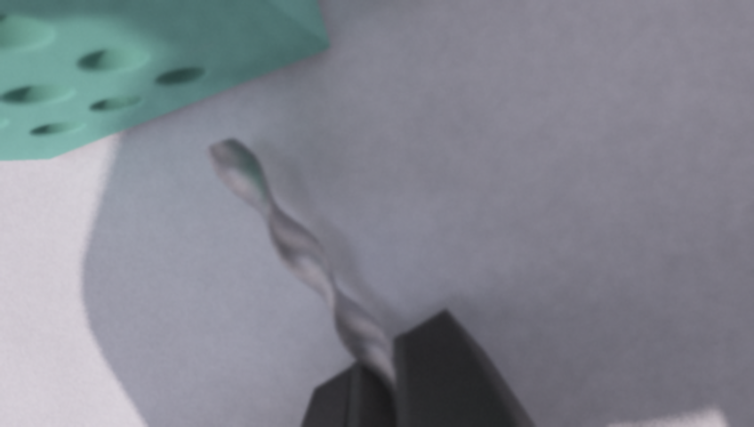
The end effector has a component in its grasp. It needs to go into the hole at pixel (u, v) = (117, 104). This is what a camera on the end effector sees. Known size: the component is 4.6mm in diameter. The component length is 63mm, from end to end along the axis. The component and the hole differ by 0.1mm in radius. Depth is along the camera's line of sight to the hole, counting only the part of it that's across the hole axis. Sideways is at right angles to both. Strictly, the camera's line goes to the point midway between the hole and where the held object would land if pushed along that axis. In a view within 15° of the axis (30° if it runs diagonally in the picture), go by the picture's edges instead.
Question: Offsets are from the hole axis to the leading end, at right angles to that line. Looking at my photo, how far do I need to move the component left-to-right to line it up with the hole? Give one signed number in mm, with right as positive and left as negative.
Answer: -8.5 mm
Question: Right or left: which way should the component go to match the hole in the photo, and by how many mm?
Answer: Left, 8.5 mm
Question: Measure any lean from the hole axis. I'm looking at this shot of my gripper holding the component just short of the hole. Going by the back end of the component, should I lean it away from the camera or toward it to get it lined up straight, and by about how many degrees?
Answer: Away from the camera, 11°
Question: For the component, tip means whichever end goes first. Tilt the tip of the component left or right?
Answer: Right
